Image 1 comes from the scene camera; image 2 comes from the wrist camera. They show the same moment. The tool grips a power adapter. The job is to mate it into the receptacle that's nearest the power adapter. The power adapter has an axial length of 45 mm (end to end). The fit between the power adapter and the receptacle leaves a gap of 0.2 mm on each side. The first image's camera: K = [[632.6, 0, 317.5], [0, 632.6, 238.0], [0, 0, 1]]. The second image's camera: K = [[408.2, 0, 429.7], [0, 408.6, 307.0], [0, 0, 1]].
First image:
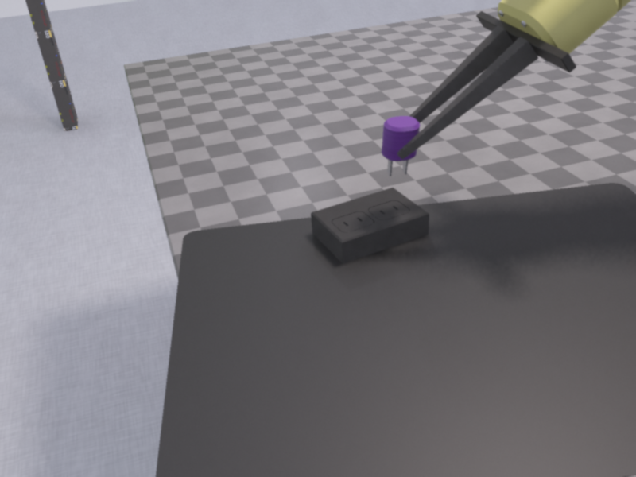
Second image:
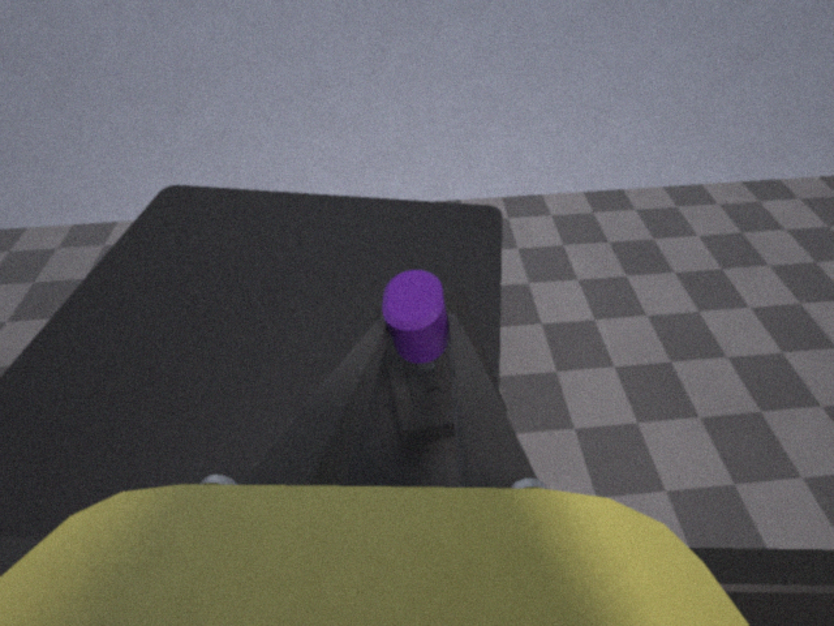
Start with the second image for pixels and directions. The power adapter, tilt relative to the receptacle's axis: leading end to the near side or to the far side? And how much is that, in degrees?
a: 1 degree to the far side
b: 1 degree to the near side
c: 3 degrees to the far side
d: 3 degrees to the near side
c
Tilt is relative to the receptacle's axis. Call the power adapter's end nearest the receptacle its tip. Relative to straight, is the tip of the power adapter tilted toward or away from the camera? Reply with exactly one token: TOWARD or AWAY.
AWAY
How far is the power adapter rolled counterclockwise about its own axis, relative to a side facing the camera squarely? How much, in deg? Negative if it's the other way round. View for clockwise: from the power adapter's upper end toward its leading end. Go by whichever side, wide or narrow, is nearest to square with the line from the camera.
-14
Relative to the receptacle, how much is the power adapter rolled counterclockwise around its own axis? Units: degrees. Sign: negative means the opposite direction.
-14
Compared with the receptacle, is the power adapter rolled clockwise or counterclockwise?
Clockwise
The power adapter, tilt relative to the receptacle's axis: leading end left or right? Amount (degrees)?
Right, 6 degrees
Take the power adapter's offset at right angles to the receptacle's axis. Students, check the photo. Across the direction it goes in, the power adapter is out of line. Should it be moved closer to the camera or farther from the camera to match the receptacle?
Farther
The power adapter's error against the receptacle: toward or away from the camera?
Toward
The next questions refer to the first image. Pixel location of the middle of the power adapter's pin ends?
(396, 173)
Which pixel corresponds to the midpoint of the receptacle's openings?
(388, 210)
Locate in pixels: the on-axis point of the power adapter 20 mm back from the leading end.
(399, 151)
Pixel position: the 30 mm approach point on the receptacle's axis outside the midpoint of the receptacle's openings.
(388, 177)
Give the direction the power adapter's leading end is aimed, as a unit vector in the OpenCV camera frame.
[-0.01, 0.79, 0.61]
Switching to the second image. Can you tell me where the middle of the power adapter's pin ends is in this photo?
(427, 355)
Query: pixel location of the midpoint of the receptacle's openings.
(431, 378)
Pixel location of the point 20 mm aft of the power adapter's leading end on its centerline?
(421, 332)
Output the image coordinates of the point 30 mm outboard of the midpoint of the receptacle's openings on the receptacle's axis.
(430, 347)
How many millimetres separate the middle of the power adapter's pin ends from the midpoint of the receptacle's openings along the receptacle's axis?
32.8 mm
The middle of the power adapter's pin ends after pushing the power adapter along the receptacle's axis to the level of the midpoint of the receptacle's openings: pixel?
(428, 389)
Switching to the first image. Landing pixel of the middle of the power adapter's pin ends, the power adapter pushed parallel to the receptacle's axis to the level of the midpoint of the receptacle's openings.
(396, 209)
